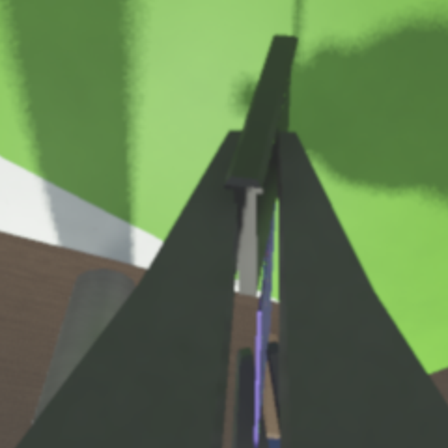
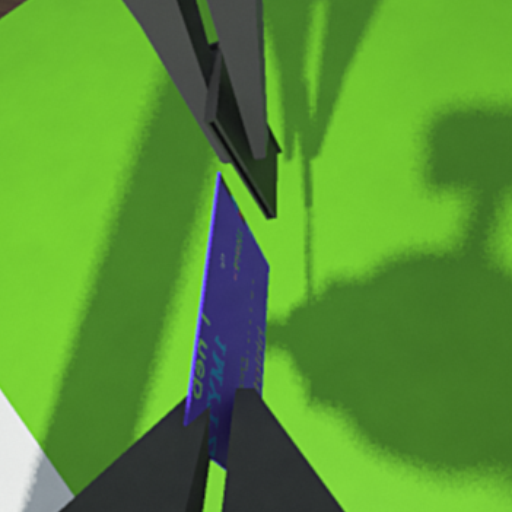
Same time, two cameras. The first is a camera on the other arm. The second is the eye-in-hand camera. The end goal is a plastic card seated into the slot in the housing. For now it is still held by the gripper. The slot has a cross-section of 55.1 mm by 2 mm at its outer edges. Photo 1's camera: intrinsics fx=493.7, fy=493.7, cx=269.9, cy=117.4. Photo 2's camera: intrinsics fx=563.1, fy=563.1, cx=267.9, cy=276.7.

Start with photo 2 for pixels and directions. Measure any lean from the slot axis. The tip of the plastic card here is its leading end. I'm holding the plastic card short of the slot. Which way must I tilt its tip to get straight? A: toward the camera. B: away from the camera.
A

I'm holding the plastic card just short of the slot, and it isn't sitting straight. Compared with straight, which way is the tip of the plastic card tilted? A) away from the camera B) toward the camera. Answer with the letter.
A

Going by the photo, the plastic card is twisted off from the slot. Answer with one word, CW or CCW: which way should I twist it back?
CCW

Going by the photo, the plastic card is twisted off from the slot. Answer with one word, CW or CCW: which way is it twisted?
CW

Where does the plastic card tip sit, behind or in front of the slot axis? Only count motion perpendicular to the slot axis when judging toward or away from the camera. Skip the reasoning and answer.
behind

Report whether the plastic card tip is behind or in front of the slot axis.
behind

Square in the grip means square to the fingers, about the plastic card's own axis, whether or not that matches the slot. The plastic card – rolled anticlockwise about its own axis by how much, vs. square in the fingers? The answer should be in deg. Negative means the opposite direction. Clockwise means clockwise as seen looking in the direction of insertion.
19

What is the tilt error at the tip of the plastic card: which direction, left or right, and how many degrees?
Right, 2°

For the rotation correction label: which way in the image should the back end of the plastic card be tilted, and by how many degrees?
Right, 2°

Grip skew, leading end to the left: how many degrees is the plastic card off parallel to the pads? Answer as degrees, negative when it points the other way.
-3

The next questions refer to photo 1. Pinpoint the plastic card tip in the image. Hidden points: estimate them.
[268, 235]

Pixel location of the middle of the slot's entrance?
[267, 205]

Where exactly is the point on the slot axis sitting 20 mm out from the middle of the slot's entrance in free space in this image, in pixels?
[266, 250]

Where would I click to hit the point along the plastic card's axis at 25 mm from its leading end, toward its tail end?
[267, 285]

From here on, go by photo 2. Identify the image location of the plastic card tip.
[246, 223]

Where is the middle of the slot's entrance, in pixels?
[244, 174]

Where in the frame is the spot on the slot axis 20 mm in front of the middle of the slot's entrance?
[241, 218]

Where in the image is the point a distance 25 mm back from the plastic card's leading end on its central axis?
[241, 282]

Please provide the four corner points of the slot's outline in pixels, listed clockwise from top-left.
[209, 123], [214, 122], [272, 216], [268, 217]

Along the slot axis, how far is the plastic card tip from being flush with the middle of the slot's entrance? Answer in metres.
0.019 m

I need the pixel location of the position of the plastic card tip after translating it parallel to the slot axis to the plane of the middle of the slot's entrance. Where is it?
[248, 183]

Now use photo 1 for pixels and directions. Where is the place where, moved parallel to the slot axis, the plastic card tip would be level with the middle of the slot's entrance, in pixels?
[269, 193]
